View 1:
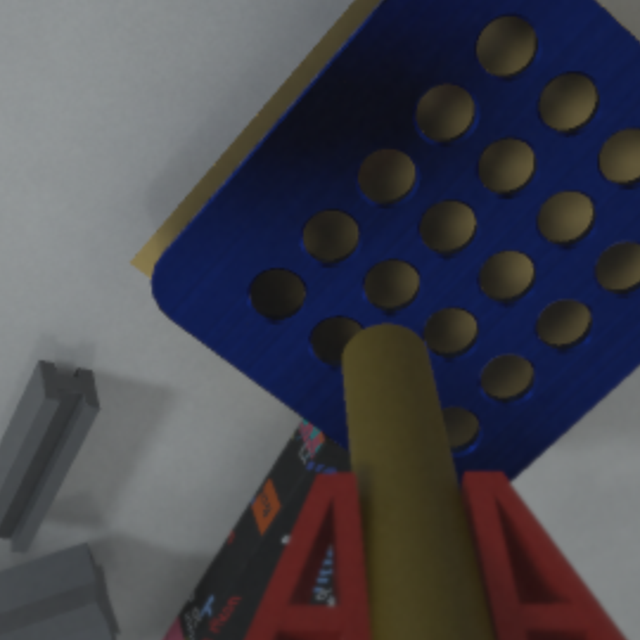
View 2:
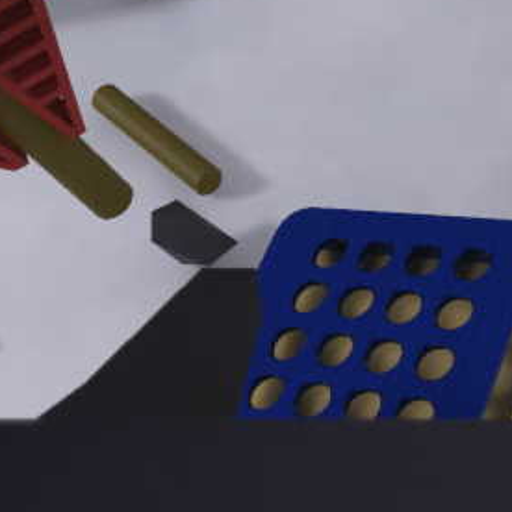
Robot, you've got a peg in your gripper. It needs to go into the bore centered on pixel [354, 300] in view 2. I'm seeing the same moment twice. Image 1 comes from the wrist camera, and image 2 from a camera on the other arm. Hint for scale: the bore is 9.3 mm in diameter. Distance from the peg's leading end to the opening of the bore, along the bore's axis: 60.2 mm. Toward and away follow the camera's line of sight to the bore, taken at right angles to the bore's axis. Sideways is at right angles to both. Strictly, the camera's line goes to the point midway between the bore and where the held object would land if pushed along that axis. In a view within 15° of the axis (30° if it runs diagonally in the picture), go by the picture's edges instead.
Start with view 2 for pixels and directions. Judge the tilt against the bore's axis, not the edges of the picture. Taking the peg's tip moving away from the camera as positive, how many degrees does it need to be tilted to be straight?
-6°
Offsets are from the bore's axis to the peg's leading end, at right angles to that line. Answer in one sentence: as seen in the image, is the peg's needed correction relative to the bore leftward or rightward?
Its needed correction is rightward.
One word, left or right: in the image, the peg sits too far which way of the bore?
left
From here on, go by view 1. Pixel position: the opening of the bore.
(508, 168)
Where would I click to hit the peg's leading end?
(384, 354)
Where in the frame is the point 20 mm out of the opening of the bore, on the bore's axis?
(539, 210)
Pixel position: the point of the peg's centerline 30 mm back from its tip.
(418, 569)
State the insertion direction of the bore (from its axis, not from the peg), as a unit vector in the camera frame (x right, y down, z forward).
[0.01, -0.36, 0.93]
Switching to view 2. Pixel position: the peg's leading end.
(116, 203)
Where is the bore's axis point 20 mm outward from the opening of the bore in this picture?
(317, 252)
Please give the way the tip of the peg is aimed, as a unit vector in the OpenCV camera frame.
[0.31, 0.45, 0.84]
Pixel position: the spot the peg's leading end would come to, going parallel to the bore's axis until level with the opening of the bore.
(262, 355)
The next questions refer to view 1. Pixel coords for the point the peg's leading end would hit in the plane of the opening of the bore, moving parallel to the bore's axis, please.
(344, 179)
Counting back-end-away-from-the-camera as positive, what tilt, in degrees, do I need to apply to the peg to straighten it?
-5 degrees
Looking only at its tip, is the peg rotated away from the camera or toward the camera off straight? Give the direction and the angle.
Toward the camera, 5°
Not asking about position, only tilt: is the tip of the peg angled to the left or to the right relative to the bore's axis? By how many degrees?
right, 4°
